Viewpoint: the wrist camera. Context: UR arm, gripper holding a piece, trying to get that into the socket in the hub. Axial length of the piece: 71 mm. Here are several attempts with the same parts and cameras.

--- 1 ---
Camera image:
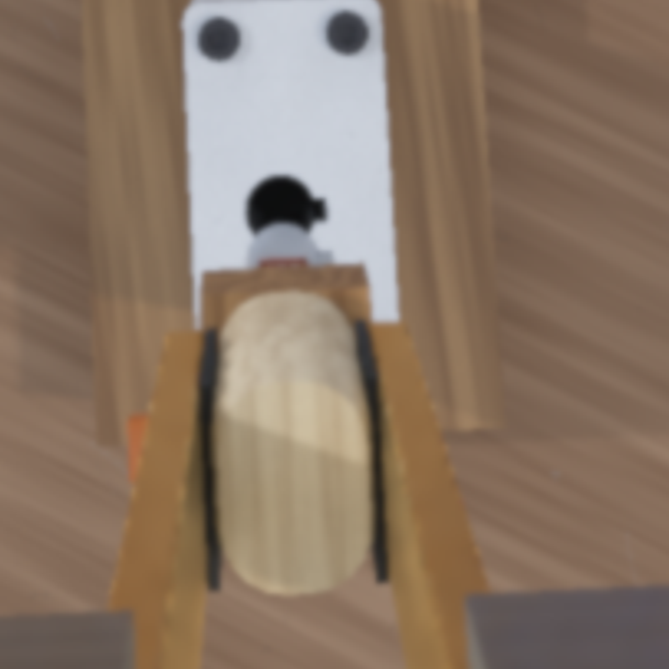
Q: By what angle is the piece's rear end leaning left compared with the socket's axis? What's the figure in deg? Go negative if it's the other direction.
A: 0

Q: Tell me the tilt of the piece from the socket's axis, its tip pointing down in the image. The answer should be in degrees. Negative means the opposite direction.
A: 0

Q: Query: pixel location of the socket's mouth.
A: (280, 211)

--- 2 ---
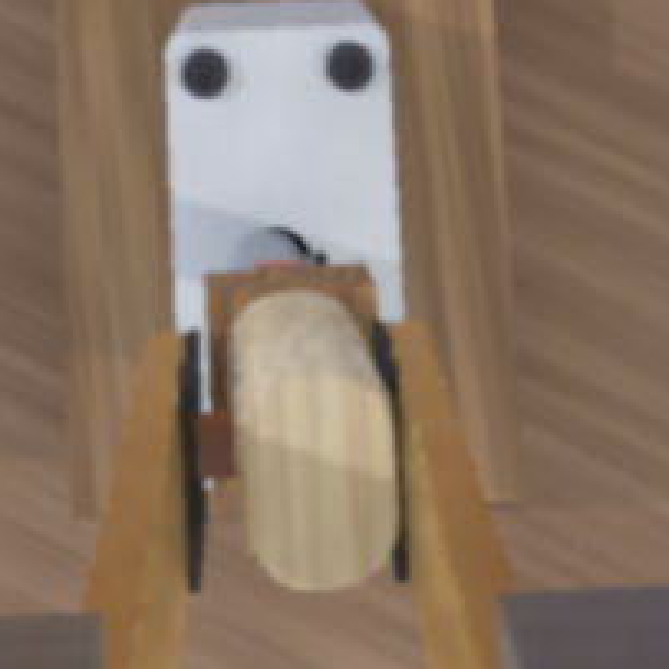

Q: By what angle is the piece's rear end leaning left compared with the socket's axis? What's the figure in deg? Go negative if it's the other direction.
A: -4

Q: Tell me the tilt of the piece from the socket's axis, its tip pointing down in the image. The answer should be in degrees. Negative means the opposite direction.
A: 1

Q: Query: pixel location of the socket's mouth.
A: (275, 268)

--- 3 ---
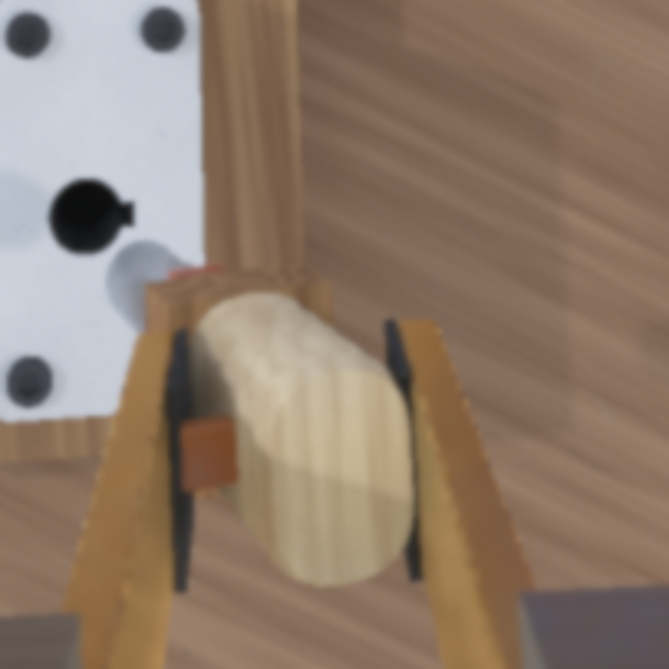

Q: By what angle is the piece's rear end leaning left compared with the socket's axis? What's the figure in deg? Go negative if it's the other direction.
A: -11

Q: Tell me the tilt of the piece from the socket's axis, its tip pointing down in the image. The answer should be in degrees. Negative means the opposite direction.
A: 1

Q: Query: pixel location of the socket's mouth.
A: (86, 216)

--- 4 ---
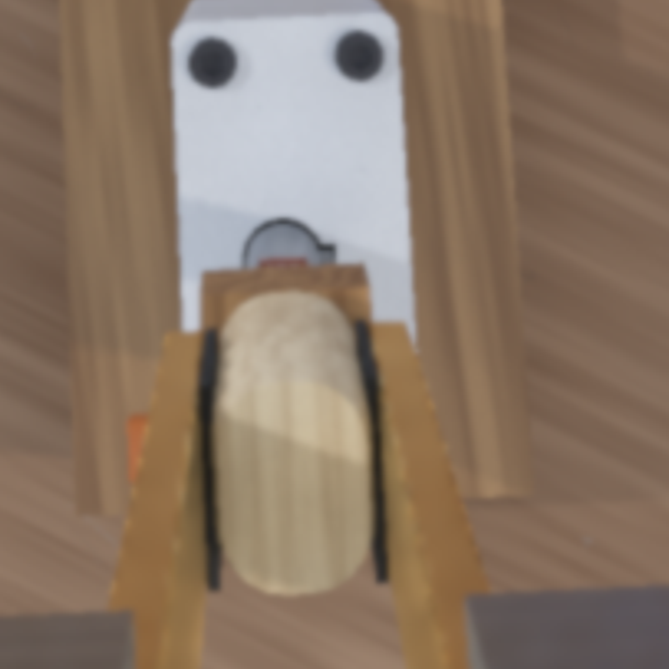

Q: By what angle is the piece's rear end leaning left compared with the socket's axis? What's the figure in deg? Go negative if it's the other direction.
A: 0

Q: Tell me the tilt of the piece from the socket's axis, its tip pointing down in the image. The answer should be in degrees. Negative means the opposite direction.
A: 0

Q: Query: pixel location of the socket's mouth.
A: (283, 260)

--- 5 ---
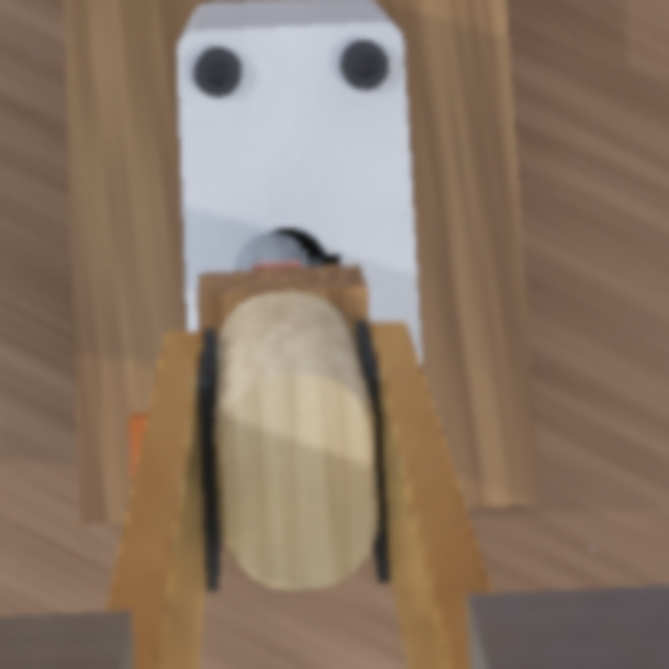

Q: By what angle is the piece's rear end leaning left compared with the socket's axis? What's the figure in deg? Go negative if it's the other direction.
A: -2

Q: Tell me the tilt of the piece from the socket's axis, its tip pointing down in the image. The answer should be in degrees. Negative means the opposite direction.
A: 1

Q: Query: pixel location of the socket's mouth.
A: (288, 270)

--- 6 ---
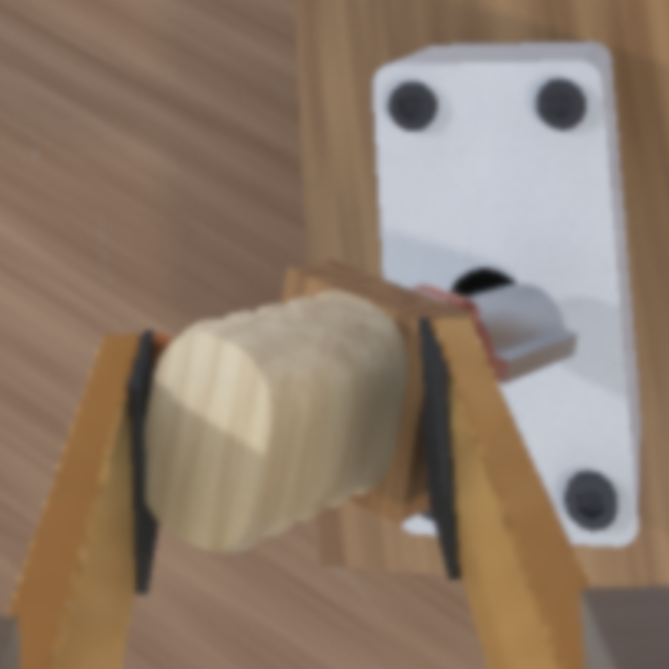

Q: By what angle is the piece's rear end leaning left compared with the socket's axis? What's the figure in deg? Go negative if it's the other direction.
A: 18

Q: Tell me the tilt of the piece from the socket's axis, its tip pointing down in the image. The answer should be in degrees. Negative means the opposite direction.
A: 4

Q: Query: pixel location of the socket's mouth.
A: (487, 311)

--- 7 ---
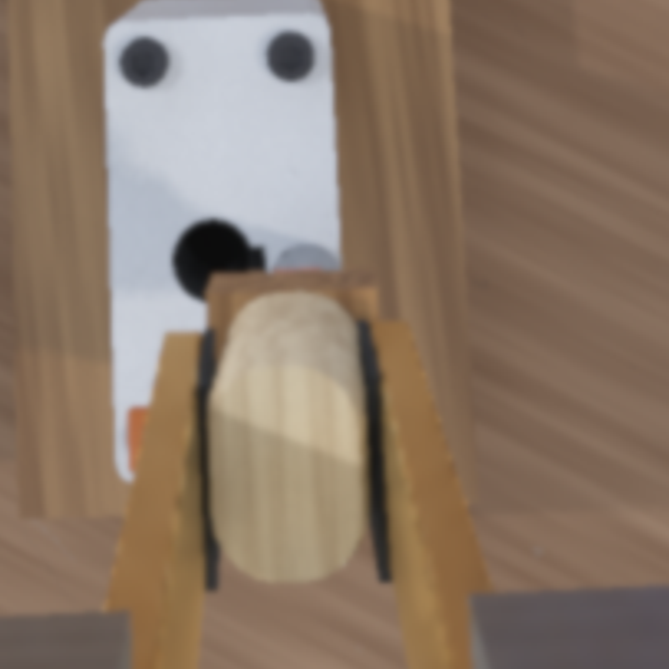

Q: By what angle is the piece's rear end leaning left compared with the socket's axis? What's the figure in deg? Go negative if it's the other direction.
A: 2

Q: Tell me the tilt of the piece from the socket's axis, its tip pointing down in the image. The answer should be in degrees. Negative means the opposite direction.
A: 2

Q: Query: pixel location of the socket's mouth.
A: (212, 260)

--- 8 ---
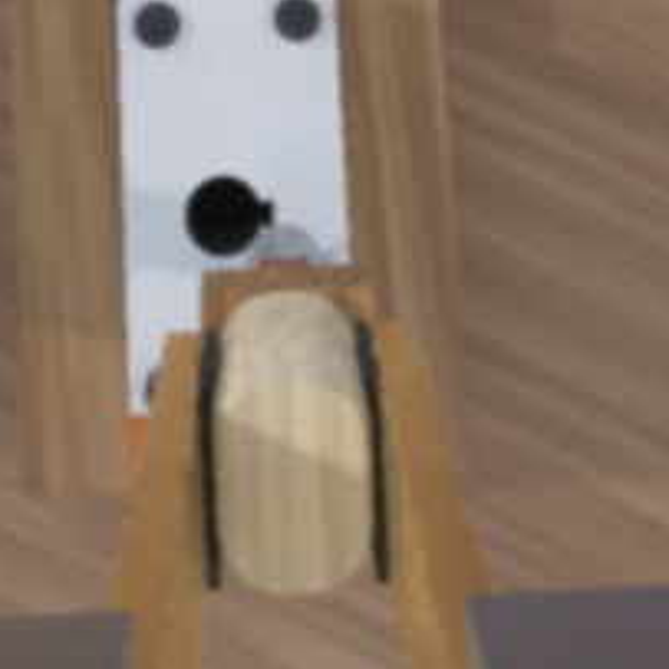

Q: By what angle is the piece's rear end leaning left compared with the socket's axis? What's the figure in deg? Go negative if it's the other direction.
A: 2

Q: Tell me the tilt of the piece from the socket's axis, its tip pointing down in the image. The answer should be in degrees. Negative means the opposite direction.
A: -3

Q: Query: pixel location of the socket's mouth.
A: (223, 216)
